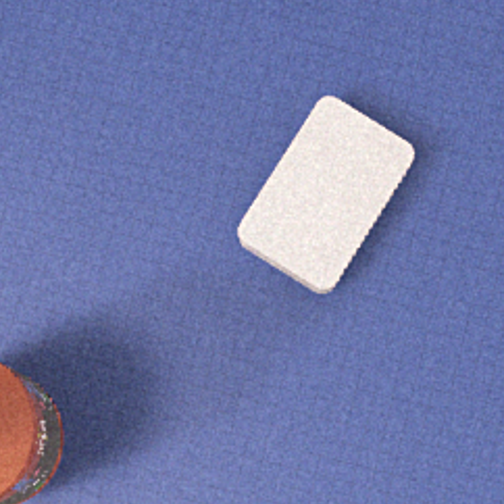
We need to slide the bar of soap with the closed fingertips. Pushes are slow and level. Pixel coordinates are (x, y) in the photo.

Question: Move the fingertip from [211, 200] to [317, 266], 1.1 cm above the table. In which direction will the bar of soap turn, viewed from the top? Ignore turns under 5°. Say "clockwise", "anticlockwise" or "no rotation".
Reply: anticlockwise
